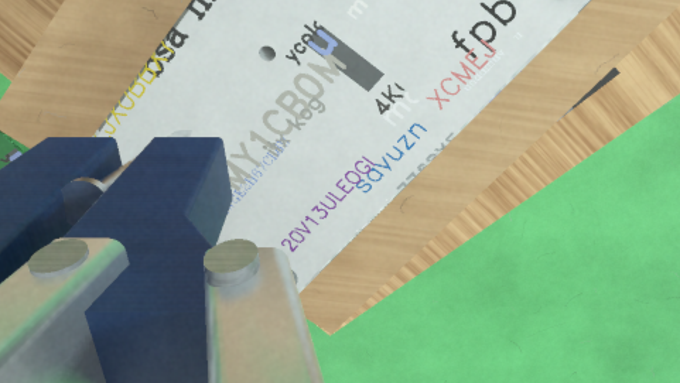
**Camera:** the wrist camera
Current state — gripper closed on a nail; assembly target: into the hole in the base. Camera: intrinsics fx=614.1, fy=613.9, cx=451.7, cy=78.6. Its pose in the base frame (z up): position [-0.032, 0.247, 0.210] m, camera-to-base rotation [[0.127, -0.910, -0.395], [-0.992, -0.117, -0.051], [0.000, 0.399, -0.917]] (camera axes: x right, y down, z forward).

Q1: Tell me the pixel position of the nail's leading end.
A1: (191, 130)
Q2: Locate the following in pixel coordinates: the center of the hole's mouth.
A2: (267, 53)
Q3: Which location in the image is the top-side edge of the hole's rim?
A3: (266, 45)
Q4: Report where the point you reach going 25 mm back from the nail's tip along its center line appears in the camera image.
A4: (102, 191)
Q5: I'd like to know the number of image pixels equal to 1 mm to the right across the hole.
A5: 5.5
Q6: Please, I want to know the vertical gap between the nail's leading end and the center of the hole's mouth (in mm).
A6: 18.6 mm
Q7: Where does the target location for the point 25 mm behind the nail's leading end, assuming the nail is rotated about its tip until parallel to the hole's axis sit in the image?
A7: (111, 228)
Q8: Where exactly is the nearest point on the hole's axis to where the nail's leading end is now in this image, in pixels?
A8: (234, 96)
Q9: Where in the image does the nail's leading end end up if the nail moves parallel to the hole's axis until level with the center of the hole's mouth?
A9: (229, 83)
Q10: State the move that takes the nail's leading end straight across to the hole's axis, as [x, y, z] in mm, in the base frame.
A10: [7.0, -6.9, 0.0]
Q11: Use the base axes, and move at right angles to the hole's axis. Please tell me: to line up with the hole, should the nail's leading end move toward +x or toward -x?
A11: +x
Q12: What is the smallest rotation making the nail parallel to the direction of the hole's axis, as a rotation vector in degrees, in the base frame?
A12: [2, -11, 0]
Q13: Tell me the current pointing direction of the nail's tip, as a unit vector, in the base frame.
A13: [-0.20, -0.03, -0.98]
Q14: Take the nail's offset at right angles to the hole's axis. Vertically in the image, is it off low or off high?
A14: Low
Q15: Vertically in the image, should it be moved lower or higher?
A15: Higher
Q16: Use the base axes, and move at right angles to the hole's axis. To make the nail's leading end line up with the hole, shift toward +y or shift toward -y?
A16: -y
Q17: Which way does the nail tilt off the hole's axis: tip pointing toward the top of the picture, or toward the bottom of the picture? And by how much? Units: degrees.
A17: down, 11°
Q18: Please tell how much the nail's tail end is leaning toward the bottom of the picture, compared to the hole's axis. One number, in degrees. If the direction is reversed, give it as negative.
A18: -11
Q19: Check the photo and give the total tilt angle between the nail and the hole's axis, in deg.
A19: 11°
